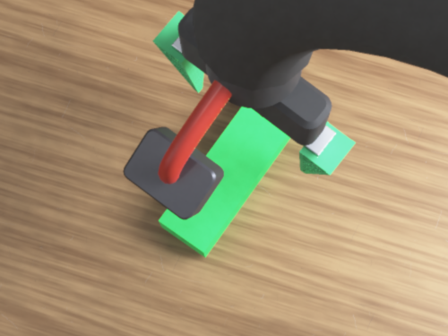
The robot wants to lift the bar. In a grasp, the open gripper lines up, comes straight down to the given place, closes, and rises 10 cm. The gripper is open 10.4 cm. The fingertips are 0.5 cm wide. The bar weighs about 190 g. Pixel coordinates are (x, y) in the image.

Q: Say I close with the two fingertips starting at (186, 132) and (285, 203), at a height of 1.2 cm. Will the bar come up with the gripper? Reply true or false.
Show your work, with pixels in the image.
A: Way in: clear.
The fingers overlap it by 1.9 cm from their tips.
Width at the pads: 4.4 cm
Once gripped, the pads press on it head-on.
Weight: about 190 g
Center of mass: (236, 165), 0.2 cm horizontally from the middle of where it's gripped
The pads can hold that.
Answer: true
